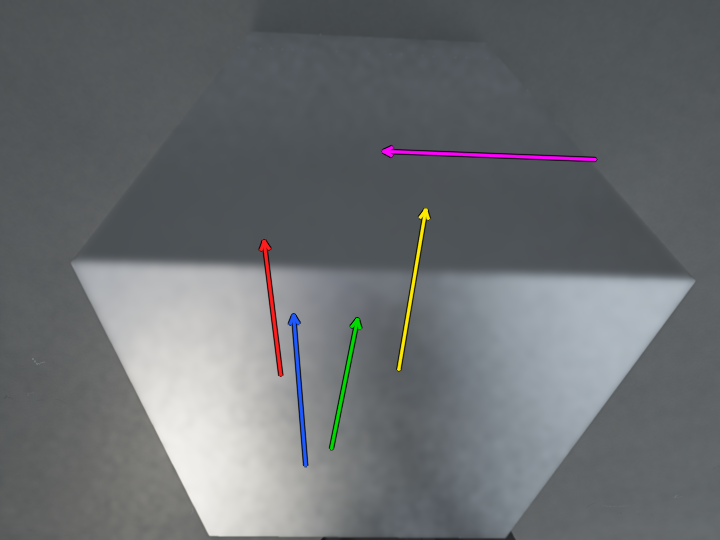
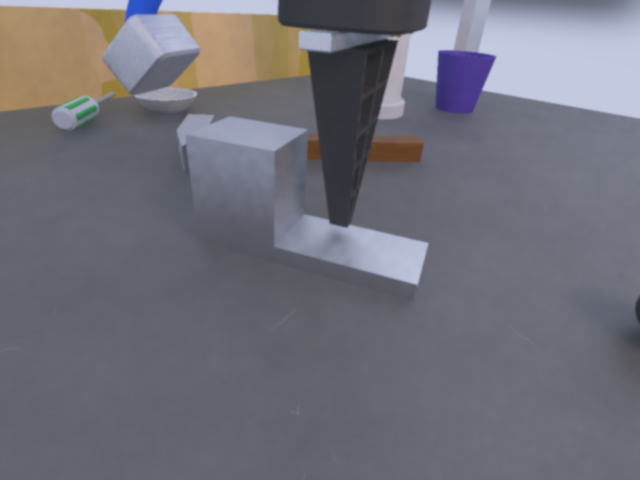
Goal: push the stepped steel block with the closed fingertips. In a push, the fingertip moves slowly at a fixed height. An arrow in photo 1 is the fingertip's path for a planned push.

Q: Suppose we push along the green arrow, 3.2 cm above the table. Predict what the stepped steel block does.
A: It slides along with almost no turn.
